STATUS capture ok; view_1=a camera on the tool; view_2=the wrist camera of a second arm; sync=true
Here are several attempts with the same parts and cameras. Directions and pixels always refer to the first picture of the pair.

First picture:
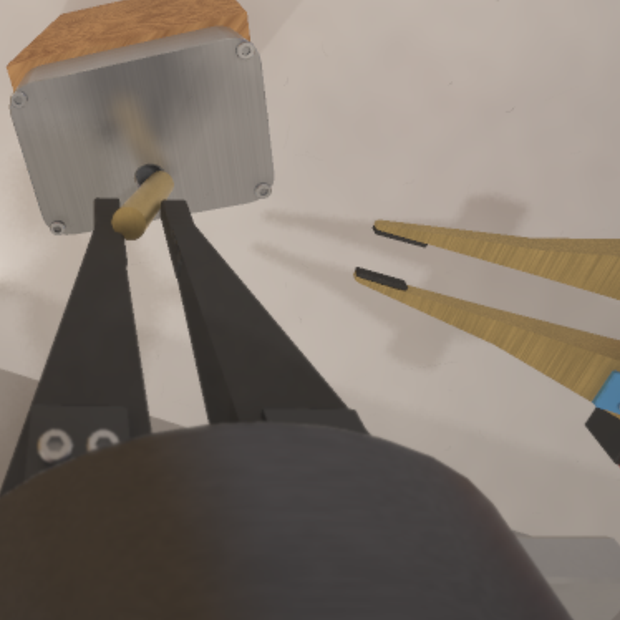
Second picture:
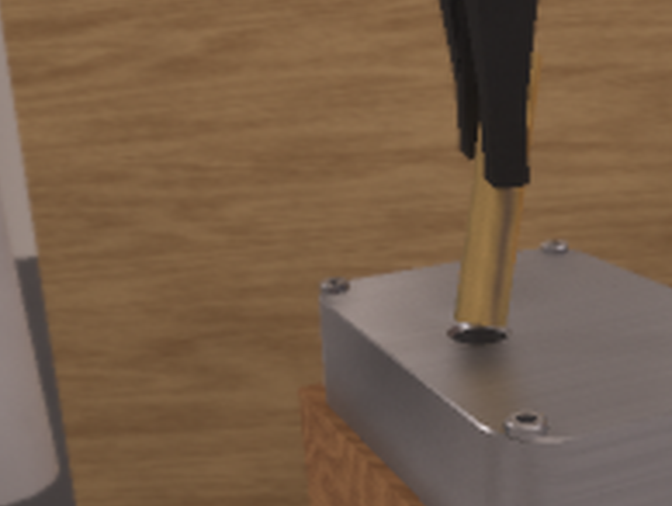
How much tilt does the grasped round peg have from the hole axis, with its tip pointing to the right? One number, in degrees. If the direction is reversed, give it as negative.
13
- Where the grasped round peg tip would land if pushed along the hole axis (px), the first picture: [160, 180]

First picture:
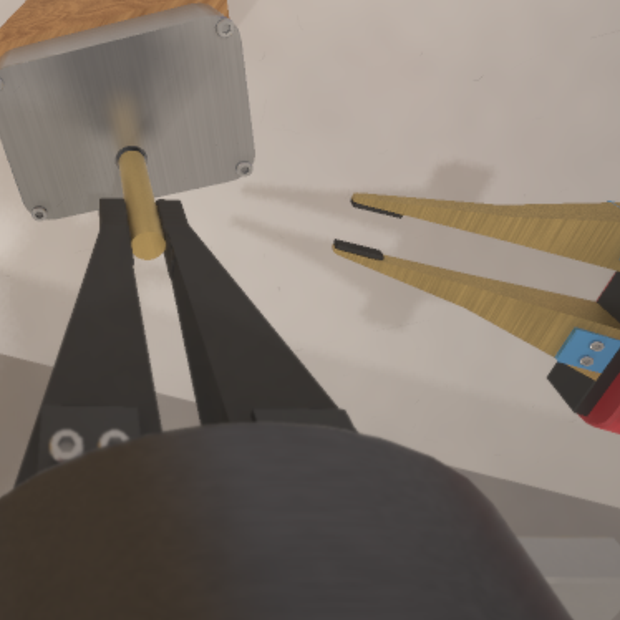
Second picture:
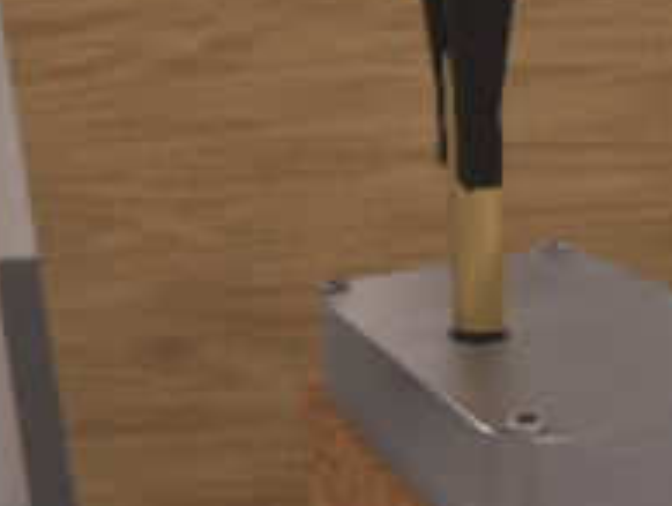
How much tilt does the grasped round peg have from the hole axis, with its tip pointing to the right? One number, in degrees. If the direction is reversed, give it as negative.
0
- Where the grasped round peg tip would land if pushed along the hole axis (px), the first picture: [131, 159]

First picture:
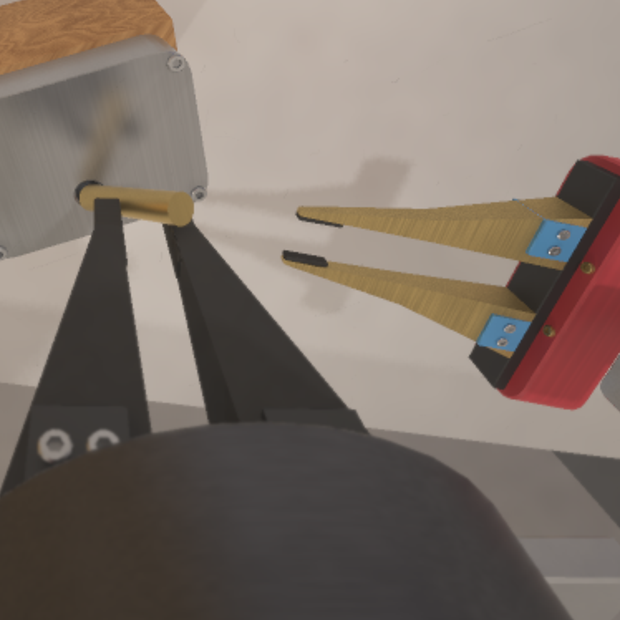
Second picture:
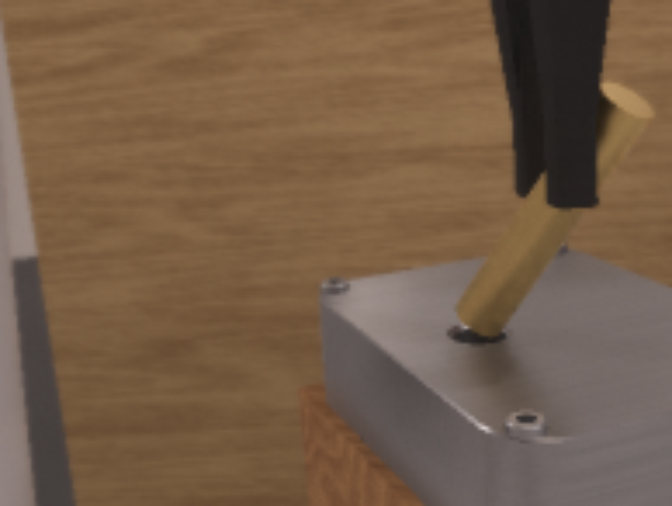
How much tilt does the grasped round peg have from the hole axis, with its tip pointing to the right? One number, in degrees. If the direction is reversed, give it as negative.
-28
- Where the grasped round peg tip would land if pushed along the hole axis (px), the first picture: [89, 193]

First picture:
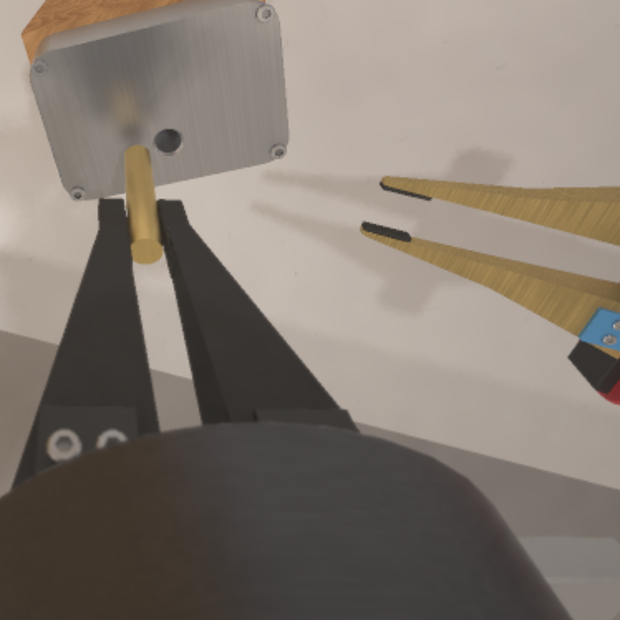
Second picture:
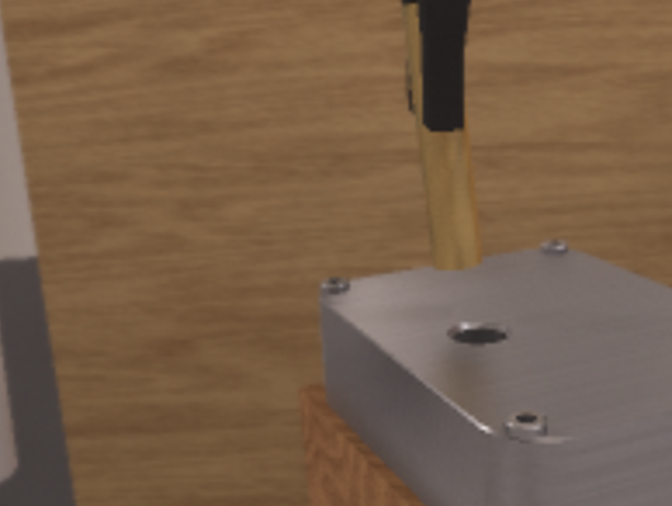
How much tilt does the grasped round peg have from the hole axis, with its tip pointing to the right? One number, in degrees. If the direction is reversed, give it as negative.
3
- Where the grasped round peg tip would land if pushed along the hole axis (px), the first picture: [134, 144]
